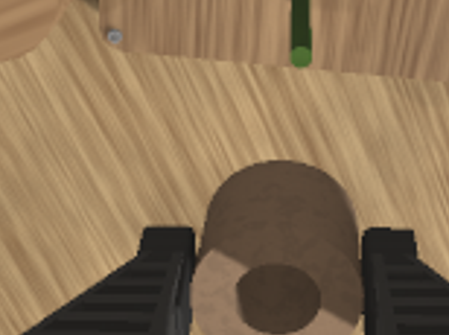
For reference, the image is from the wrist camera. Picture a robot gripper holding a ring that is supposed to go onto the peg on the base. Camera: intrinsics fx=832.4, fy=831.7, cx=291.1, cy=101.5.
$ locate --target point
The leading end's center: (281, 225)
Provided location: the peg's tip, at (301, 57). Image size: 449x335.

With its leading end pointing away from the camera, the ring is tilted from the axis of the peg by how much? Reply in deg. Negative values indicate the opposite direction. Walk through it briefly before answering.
Leading end at (281, 225)
10 mm back along its center line: (279, 260)
If it were straight, that would be at (280, 258)
The difference has a component of 1.7 px farther from the camera
At about 5.3 px/mm, that's 1.7 / 5.3 = 0.3 mm
Its back end leans asin(0.3 / 10) = 2° that way, so its leading end points closer to the camera
Answer: -2

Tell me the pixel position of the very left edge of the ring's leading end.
(206, 223)

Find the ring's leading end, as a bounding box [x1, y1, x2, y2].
[206, 159, 357, 286]

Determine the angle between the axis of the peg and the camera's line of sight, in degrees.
20°

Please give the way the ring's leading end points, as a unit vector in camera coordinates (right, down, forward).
[0.03, -0.42, 0.91]

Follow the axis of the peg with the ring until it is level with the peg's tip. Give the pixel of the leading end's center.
(287, 54)
